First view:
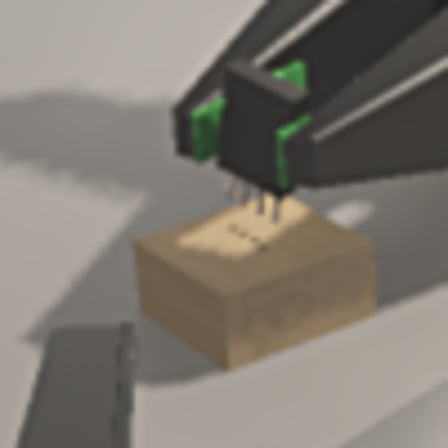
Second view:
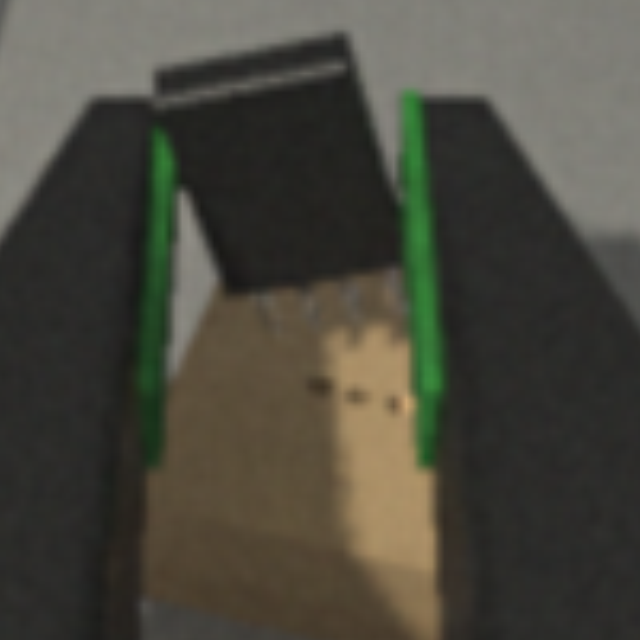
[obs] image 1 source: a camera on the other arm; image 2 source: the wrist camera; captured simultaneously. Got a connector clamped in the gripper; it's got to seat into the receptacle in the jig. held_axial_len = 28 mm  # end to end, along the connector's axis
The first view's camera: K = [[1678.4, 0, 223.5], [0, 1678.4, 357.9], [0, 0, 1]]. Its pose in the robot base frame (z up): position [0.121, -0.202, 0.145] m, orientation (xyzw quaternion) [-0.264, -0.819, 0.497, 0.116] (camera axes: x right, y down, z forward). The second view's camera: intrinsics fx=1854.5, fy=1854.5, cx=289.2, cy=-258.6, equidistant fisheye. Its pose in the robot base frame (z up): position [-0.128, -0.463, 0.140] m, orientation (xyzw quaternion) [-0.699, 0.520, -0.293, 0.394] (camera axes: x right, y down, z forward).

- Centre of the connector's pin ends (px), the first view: x=252, y=209
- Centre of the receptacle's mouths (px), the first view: x=247, y=236
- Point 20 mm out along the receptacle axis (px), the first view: x=240, y=135
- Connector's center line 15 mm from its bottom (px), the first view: x=260, y=140
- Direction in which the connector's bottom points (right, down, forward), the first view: [-0.08, 0.75, 0.66]
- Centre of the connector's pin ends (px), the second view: x=336, y=321
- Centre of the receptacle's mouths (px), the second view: x=380, y=398
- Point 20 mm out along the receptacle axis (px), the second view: x=388, y=238
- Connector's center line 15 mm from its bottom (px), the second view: x=291, y=190
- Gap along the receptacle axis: 7.3 mm
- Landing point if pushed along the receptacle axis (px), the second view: x=335, y=376
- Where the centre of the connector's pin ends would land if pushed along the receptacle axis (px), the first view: x=254, y=246
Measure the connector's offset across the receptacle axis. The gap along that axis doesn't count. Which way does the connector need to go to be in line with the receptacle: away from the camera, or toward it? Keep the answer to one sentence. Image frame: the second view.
It needs to go toward the camera.
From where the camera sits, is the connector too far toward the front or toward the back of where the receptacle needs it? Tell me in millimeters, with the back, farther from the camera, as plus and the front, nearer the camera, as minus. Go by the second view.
+2.3 mm
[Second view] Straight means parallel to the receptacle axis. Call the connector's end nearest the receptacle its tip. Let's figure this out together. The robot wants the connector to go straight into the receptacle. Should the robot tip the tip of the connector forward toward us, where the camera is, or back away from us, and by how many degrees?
Back away from us, 3.4 degrees.
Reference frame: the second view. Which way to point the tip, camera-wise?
Away from the camera.
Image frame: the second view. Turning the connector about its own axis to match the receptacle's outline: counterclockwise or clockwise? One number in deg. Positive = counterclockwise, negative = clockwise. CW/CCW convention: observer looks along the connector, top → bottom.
-16.8
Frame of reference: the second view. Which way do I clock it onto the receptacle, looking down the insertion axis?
Clockwise
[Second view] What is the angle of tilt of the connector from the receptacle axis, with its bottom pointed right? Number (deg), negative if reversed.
14.8
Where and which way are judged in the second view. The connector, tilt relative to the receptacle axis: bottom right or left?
Right
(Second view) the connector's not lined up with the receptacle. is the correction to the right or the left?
to the right
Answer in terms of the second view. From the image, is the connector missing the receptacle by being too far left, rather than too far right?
Yes
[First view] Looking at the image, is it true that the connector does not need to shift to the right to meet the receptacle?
Yes
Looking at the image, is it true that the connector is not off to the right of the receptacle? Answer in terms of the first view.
No
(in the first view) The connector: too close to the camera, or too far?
Too close
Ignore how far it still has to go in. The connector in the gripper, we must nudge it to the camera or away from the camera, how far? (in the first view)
Away from the camera, 4.4 mm.
